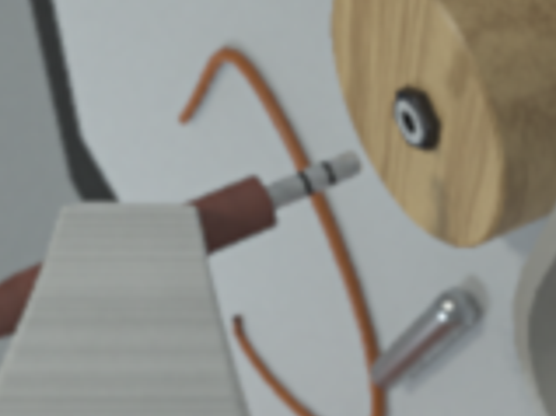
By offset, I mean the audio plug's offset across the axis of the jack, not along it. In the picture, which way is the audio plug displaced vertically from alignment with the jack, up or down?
Down
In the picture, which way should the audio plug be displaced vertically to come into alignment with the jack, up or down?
Up
